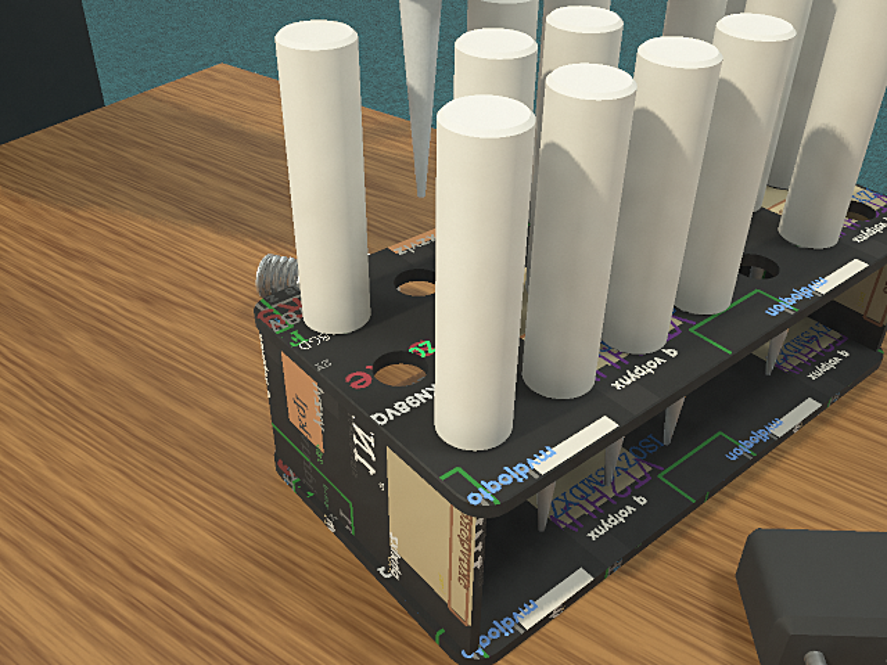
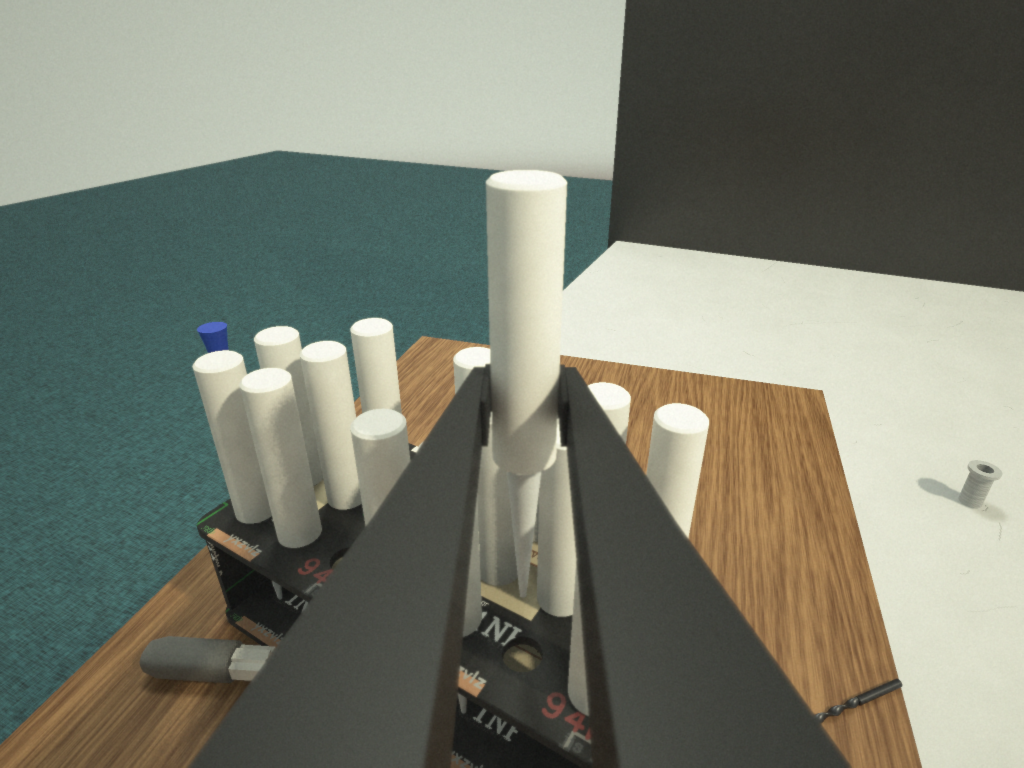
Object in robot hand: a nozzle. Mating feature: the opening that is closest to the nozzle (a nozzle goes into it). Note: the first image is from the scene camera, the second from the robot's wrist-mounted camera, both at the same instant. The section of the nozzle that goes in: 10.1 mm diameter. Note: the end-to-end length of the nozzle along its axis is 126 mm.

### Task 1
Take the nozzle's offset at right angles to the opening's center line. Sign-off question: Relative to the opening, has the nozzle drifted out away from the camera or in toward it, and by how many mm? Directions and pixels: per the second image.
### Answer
Out away from the camera, 1.0 mm
